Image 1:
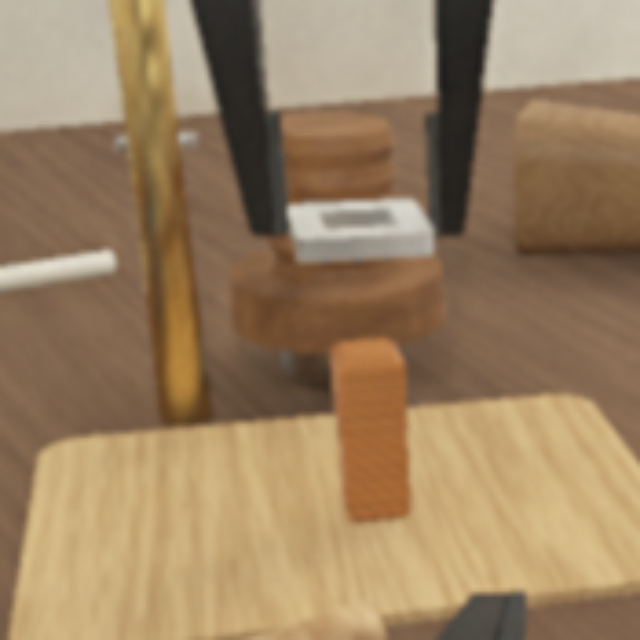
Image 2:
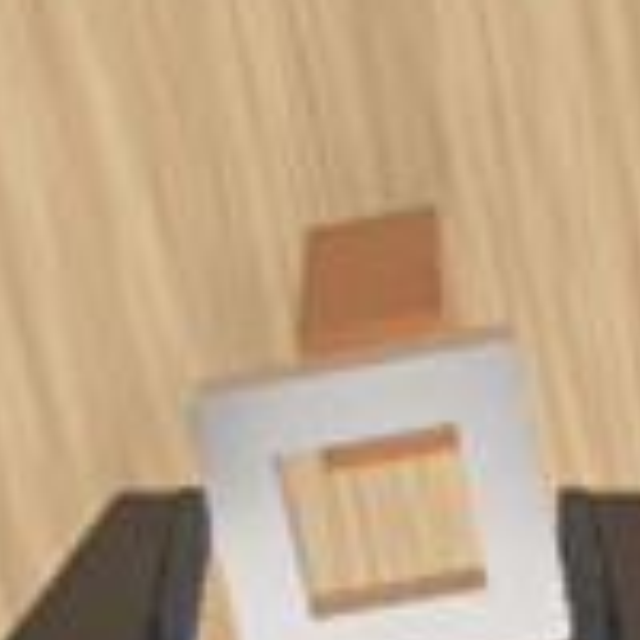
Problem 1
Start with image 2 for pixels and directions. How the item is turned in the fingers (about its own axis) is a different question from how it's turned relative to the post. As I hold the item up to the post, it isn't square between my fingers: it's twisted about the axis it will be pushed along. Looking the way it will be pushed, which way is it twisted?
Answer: Counterclockwise
